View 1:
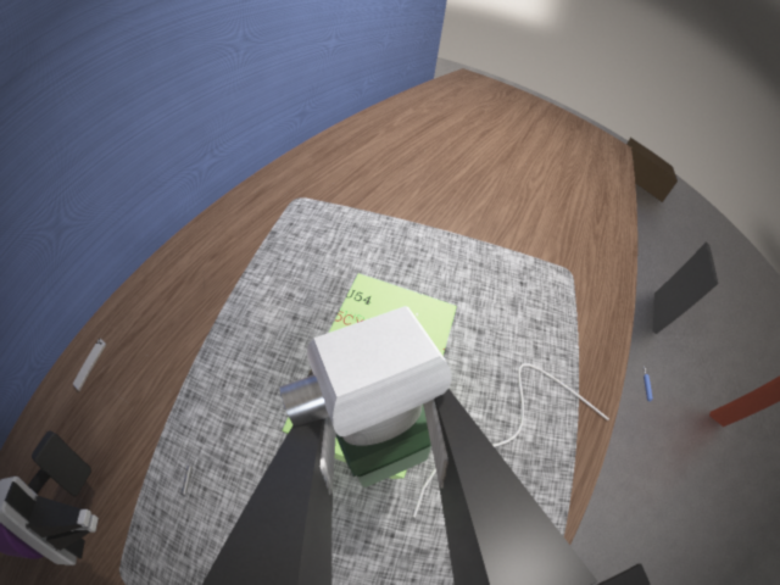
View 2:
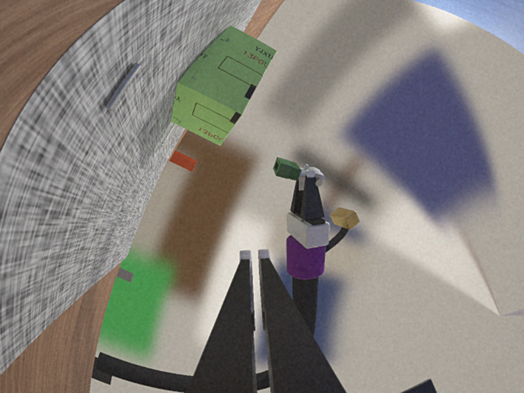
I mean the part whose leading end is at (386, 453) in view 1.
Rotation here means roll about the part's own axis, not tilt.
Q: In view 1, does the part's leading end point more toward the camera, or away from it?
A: Away
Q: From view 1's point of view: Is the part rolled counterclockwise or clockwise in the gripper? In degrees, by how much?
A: 21° counterclockwise
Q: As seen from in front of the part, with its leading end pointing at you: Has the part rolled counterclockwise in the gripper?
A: No
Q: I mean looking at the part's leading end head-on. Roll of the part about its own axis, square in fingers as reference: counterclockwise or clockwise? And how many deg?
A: 21° clockwise
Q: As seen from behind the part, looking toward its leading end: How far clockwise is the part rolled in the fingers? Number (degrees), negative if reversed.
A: -21
